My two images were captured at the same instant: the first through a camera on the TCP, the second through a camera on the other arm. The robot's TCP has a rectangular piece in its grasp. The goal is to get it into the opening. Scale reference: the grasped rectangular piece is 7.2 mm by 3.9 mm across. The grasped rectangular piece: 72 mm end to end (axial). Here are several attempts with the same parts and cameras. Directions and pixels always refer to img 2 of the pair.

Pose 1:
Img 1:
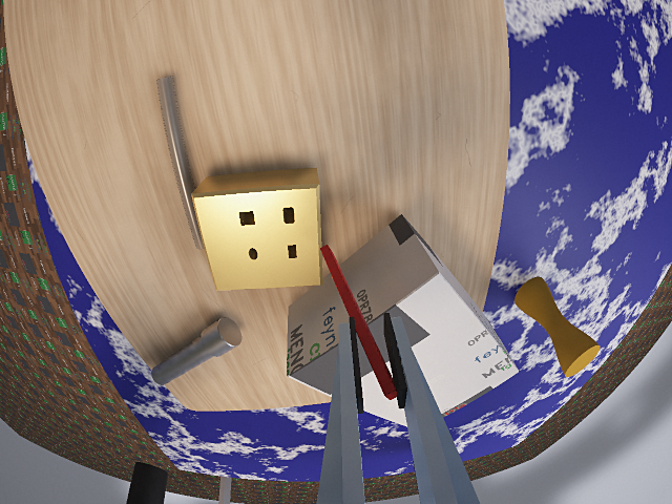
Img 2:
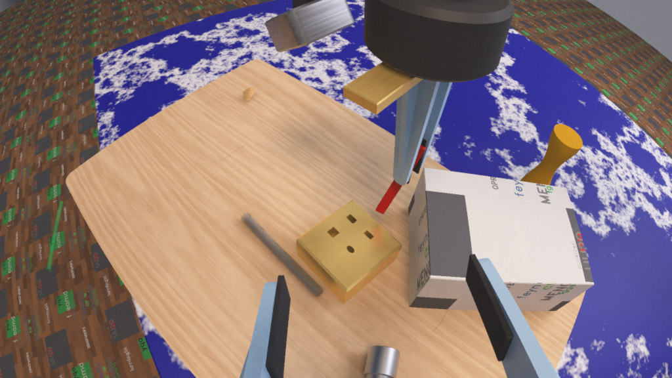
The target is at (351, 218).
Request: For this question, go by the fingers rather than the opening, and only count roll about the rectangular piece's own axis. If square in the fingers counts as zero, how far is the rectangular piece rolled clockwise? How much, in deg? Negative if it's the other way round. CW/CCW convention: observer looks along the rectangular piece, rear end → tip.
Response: -19
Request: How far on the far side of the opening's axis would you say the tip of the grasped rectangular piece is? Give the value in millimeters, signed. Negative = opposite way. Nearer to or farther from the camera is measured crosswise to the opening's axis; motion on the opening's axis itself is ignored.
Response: 5.9
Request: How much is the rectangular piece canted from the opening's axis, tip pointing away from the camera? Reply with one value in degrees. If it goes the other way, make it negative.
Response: -6
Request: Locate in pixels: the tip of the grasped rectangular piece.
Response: (379, 211)

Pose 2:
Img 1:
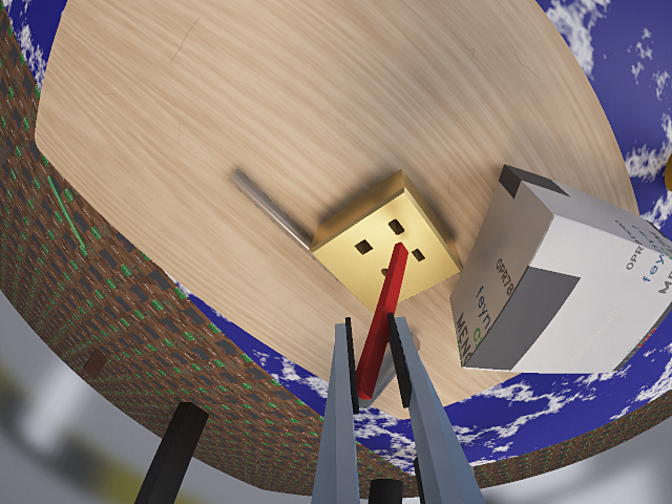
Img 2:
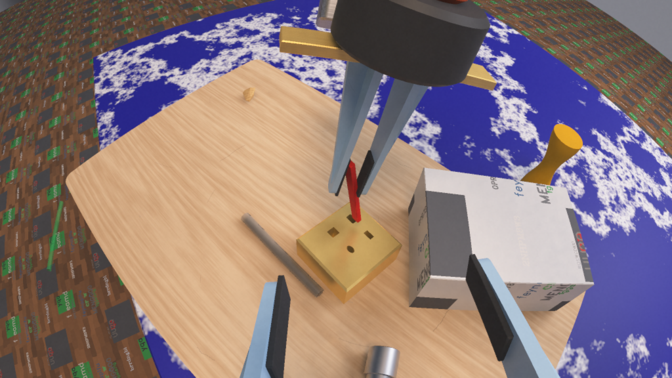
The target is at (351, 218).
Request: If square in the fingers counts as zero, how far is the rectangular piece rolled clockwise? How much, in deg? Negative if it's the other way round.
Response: -33
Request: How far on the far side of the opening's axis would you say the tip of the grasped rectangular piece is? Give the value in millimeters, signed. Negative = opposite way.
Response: -4.9
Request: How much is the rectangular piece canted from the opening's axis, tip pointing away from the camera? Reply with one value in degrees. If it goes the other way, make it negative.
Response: 7
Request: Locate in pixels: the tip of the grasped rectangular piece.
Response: (356, 218)

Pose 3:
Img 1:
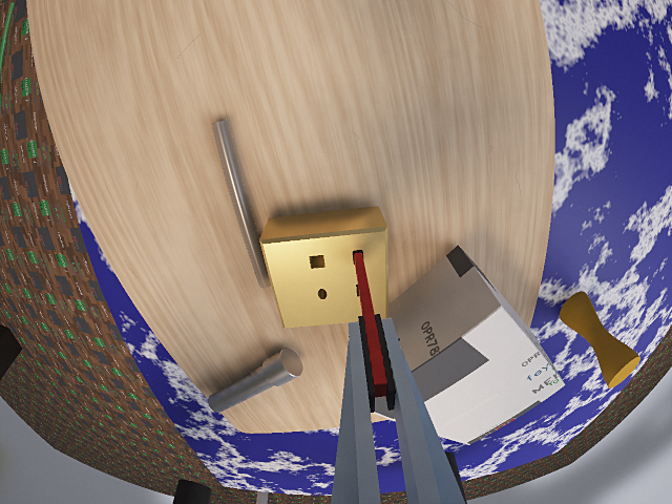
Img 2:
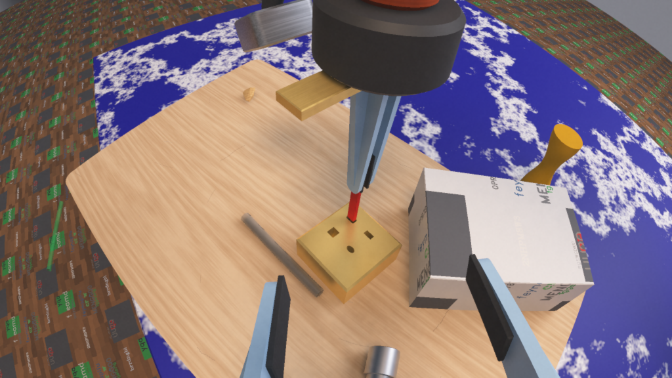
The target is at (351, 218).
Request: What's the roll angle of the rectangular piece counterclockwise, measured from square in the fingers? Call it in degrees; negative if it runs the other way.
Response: 0
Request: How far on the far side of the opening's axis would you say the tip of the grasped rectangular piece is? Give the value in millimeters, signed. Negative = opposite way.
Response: 0.0
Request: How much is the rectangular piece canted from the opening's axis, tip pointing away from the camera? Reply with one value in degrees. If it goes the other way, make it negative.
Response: 0
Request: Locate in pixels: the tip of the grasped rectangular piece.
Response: (351, 217)

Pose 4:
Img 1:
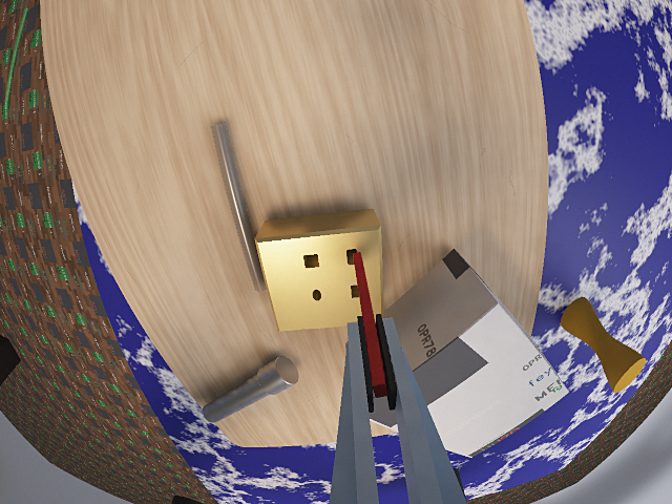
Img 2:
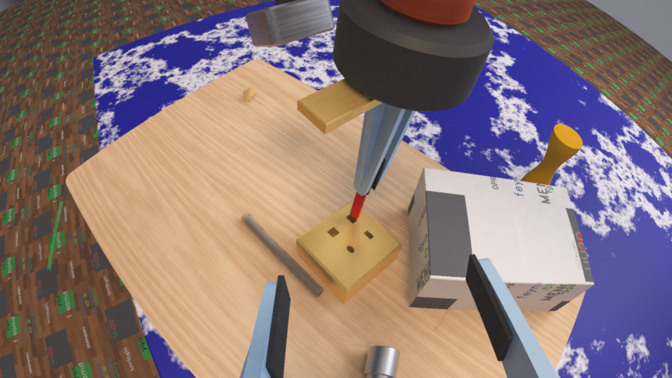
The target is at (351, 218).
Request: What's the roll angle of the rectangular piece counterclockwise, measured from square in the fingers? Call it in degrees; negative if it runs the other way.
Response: 8
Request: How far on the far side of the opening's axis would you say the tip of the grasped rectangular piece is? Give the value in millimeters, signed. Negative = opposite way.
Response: 2.0
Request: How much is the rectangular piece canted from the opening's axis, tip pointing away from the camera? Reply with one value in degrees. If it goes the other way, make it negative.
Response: 3
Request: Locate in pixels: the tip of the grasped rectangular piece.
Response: (354, 215)

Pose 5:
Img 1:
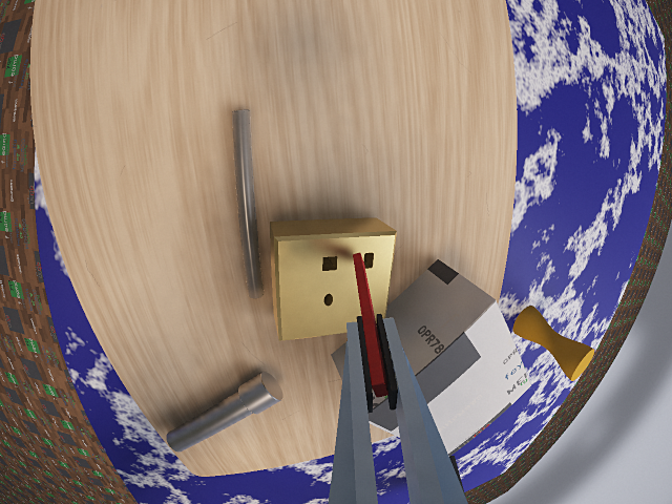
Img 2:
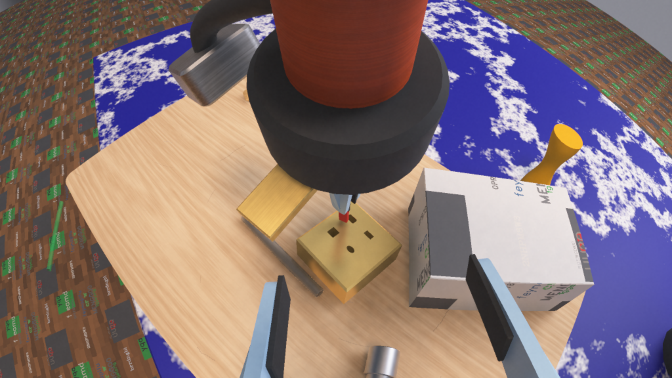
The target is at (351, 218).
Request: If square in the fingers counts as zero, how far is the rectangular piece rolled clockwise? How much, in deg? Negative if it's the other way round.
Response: -13
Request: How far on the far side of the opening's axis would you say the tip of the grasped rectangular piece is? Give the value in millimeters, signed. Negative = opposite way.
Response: -3.6
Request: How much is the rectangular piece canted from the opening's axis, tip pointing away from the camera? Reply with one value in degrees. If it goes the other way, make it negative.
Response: 17
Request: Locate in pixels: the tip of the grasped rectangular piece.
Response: (343, 219)

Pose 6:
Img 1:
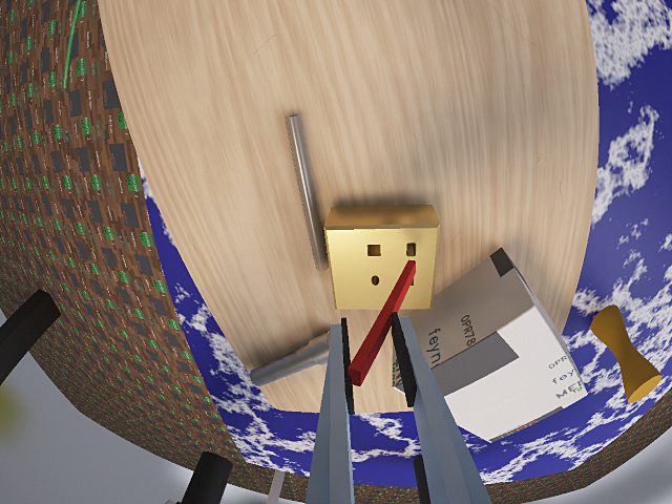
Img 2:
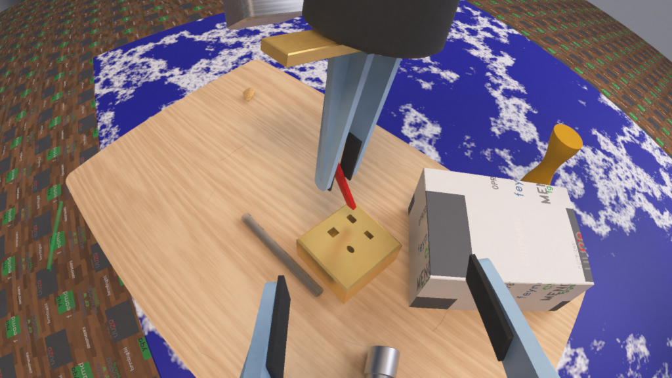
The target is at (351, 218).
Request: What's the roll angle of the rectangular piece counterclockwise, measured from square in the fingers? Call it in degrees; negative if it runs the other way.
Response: -1
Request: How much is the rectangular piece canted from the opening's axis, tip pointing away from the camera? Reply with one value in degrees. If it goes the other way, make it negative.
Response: 9
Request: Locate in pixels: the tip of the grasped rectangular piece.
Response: (351, 206)
